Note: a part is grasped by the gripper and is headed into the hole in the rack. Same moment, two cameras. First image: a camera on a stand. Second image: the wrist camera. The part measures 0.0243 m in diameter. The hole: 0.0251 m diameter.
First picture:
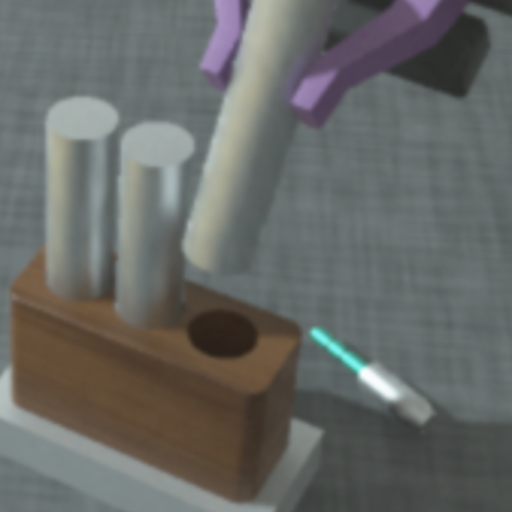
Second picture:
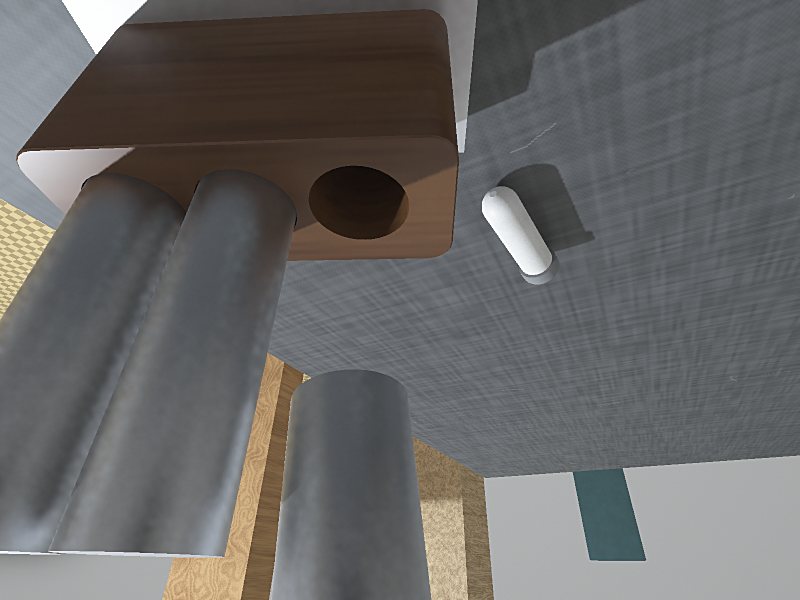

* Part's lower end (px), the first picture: (218, 252)
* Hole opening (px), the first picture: (222, 334)
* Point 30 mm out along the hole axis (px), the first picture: (228, 272)
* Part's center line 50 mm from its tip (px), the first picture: (255, 130)
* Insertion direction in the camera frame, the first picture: [0.07, 0.80, 0.60]
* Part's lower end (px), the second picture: (350, 402)
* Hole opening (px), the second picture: (359, 206)
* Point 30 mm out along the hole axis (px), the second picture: (349, 307)
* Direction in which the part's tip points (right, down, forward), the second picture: [-0.09, -0.73, 0.68]
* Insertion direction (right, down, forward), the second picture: [0.02, -0.84, 0.55]
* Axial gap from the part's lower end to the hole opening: 47.0 mm
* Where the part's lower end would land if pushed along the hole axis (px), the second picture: (364, 234)
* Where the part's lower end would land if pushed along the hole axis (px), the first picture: (210, 352)
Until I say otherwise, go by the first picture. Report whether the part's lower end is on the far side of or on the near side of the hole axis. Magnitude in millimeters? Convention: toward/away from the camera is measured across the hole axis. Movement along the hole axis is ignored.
Near side, 9.6 mm
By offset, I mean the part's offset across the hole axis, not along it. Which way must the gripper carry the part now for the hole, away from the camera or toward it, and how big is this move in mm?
Away from the camera, 9.6 mm.
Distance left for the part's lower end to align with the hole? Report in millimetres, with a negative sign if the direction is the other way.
-3.7
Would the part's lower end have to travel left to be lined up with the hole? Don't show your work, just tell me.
No
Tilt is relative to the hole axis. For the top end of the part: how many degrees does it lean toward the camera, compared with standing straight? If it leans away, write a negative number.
-6.6°
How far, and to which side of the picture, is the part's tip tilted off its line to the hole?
9.8° to the left
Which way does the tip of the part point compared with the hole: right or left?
Left
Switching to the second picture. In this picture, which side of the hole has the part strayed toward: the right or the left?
It has strayed toward the right.
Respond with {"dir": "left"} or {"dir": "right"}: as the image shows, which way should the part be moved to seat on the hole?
{"dir": "left"}
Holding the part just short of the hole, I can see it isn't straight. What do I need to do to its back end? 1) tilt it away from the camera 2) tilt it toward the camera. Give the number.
1
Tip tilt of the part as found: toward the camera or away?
As found, the tip is tilted 10.9° away from the camera.
